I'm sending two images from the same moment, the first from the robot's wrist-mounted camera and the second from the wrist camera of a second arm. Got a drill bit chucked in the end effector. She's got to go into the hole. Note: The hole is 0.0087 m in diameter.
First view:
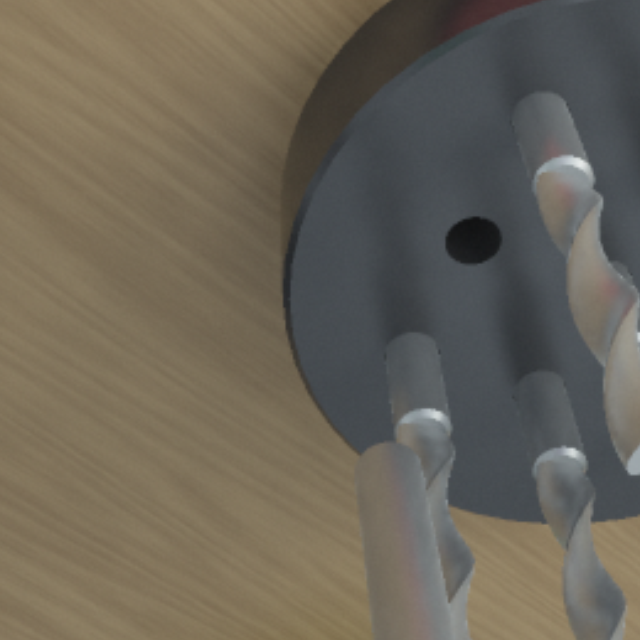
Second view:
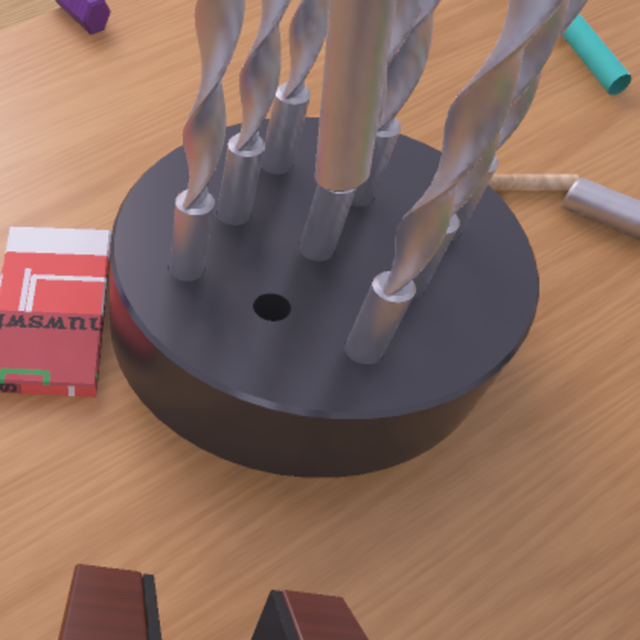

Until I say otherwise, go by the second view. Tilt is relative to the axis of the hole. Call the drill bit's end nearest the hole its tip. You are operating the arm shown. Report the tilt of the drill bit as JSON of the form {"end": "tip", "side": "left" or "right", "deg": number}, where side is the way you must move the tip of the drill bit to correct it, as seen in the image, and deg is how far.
{"end": "tip", "side": "left", "deg": 11}
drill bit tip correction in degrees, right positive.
-11
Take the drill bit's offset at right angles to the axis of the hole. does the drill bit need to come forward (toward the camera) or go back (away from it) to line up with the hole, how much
back, 15.9 mm
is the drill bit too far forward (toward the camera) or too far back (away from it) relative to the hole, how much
too far forward, 15.9 mm
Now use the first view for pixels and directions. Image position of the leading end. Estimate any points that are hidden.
(387, 468)
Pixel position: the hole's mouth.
(473, 241)
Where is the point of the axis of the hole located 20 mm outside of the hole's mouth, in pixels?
(492, 322)
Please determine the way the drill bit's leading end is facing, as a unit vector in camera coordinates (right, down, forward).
[-0.14, -0.31, 0.94]
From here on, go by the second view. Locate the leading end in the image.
(341, 178)
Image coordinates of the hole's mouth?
(271, 307)
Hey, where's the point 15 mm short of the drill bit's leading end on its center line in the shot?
(353, 80)
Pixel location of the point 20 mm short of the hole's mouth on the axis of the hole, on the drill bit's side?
(293, 232)
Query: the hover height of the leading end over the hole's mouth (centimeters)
4.40
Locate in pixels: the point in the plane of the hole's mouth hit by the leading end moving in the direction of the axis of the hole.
(279, 364)
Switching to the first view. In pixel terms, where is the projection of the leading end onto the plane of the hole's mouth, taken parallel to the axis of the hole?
(363, 262)
